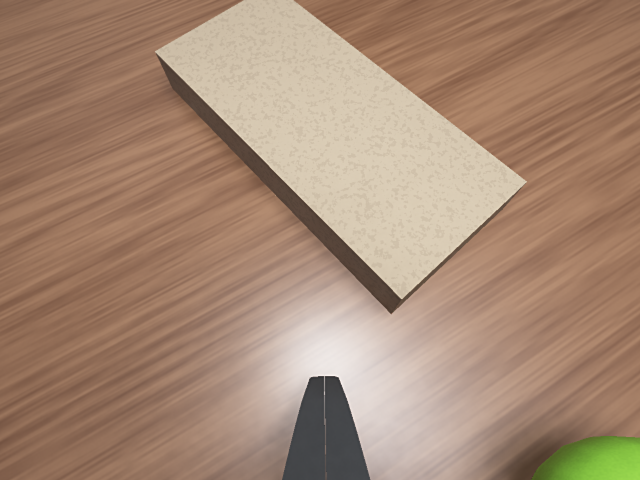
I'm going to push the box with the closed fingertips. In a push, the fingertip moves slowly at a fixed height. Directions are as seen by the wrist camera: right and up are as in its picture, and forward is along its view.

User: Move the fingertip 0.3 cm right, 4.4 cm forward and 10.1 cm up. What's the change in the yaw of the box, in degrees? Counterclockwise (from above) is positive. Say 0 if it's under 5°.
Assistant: 18
